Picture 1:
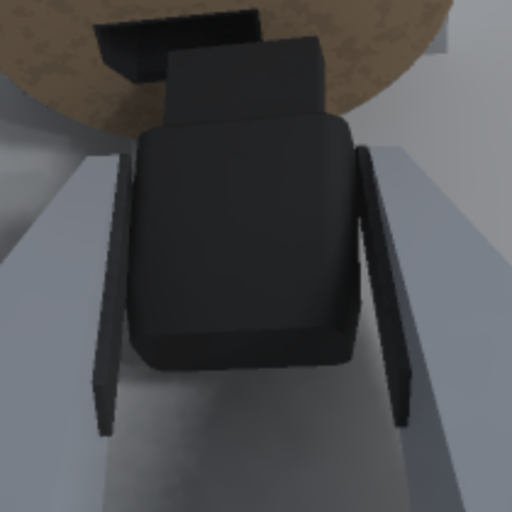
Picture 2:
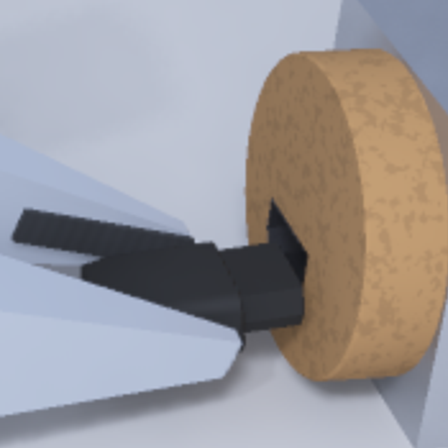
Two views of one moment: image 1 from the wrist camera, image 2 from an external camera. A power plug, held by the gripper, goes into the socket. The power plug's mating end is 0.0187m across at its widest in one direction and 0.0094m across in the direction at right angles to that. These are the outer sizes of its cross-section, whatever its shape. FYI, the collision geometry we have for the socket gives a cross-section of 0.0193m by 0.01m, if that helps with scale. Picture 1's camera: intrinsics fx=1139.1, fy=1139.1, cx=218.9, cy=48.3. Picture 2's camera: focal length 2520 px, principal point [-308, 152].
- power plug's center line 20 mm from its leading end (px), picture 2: [185, 301]
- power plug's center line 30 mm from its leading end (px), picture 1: [243, 287]
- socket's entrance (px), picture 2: [285, 250]

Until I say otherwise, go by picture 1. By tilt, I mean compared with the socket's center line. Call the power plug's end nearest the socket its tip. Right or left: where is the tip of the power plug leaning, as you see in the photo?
right
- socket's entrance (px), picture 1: [181, 48]
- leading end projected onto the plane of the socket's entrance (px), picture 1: [250, 55]
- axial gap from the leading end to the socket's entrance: 1 mm
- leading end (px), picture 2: [291, 285]
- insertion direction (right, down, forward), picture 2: [0.99, -0.05, 0.13]

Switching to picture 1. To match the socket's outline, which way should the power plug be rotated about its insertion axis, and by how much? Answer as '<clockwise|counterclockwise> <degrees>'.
clockwise 6
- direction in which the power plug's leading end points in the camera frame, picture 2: [0.99, -0.15, -0.02]
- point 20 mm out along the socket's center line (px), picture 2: [183, 256]
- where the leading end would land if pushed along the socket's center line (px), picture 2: [299, 285]

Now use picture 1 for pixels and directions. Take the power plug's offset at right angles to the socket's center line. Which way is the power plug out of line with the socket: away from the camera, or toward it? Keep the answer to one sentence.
It is out of line away from the camera.

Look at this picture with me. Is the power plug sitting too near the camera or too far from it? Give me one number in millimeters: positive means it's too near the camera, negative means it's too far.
-2 mm
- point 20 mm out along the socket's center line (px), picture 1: [180, 174]
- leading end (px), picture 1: [250, 63]

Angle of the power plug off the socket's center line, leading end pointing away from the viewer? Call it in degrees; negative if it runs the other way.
-10
